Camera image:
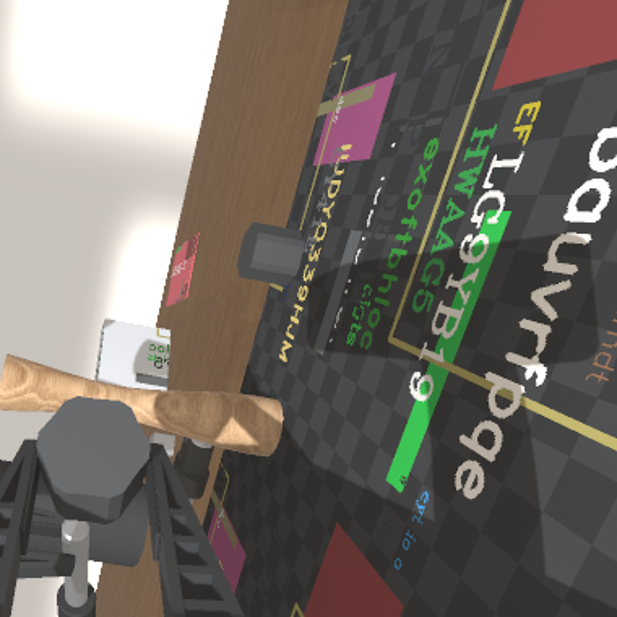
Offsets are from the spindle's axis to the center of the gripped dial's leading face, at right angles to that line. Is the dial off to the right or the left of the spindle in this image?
The right

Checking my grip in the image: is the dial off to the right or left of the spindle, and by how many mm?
Right, 4.5 mm

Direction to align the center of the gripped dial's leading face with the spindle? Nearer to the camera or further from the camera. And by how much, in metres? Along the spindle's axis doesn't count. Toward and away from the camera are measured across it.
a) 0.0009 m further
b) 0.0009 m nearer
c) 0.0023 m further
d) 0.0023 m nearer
c

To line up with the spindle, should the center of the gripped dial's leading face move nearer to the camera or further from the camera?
Further

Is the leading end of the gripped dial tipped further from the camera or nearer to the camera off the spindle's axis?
Further

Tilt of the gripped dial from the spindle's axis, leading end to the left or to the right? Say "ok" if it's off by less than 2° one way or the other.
ok

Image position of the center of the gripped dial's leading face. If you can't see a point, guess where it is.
(92, 477)

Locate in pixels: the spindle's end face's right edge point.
(86, 527)

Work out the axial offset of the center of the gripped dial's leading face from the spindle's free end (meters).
0.0307

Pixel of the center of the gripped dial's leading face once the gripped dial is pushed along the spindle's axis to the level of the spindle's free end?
(90, 534)

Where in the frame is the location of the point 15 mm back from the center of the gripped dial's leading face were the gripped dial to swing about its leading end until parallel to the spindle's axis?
(92, 442)

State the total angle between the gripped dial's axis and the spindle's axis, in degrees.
13
